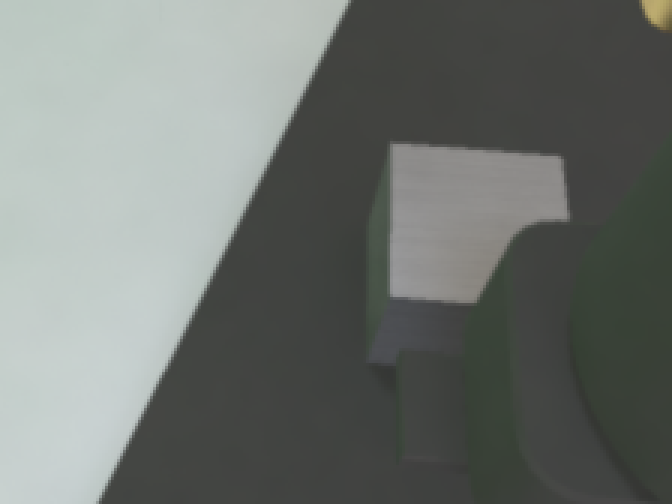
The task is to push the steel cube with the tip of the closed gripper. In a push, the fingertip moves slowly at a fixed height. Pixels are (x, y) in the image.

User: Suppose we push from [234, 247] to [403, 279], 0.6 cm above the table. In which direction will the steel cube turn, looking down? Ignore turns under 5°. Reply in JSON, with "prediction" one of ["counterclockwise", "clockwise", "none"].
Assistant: {"prediction": "none"}
